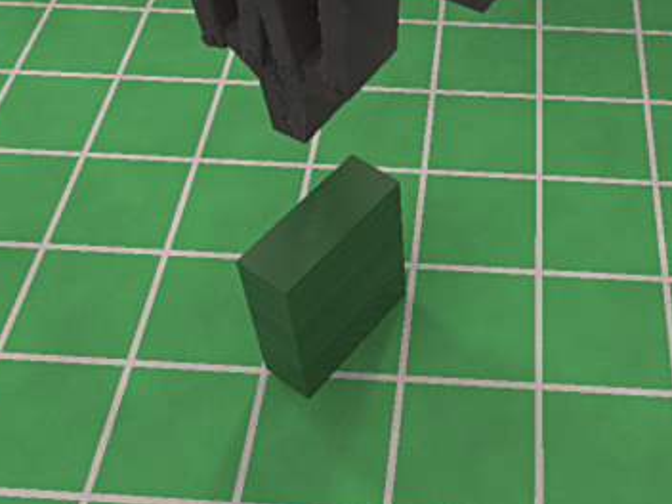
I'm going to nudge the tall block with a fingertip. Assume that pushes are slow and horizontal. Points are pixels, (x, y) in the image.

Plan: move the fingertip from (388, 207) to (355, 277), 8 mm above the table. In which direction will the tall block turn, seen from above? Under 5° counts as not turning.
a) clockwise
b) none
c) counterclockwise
b
